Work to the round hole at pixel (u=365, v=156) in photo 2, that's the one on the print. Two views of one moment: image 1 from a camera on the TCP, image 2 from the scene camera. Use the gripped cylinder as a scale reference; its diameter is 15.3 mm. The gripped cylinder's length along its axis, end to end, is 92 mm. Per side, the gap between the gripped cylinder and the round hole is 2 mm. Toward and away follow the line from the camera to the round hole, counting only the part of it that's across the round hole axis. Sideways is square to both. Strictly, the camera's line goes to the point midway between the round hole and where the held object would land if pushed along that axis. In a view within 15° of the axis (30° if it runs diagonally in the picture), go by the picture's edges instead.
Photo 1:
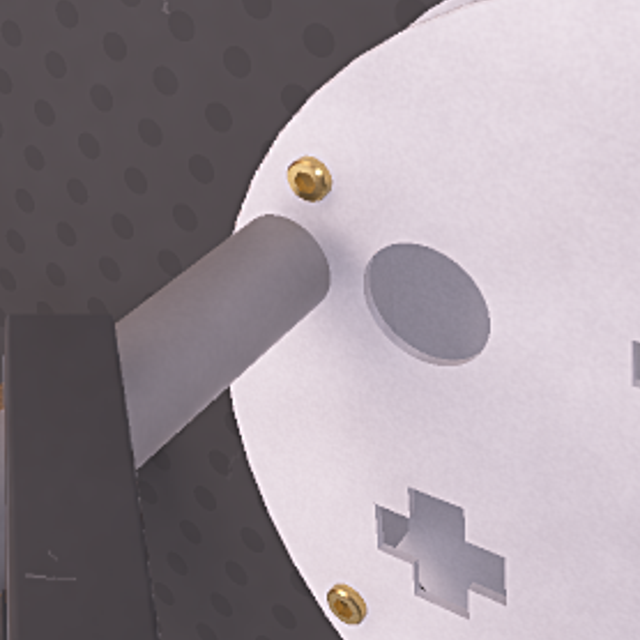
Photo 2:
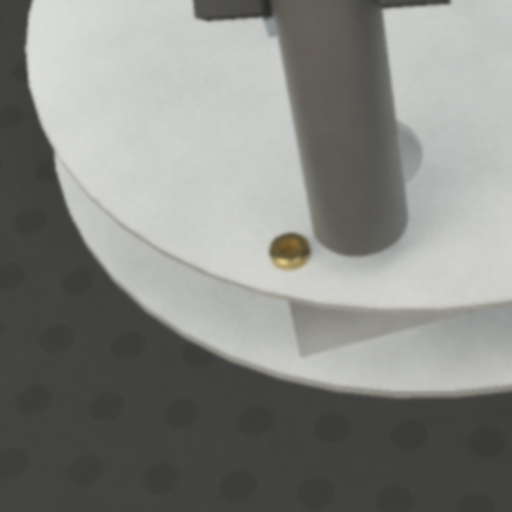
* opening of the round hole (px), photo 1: x=424, y=304
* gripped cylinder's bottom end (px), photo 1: x=284, y=262
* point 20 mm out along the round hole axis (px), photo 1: x=352, y=378
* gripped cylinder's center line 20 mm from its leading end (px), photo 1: x=204, y=328
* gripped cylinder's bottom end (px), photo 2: x=360, y=219
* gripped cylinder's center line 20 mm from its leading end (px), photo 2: x=346, y=130
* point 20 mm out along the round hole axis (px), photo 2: x=352, y=69
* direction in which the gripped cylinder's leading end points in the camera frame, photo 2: [0.07, 0.68, 0.73]
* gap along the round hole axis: 6.1 mm
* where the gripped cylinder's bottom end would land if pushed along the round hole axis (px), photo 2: x=363, y=245
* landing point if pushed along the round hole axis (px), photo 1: x=306, y=243
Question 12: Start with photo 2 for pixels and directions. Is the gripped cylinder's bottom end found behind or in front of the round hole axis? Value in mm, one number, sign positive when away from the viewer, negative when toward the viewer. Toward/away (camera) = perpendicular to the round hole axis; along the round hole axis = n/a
-19.2
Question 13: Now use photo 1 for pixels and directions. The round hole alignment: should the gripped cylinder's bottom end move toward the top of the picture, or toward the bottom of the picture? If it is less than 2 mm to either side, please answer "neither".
down
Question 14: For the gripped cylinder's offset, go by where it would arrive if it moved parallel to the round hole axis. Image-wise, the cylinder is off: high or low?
High
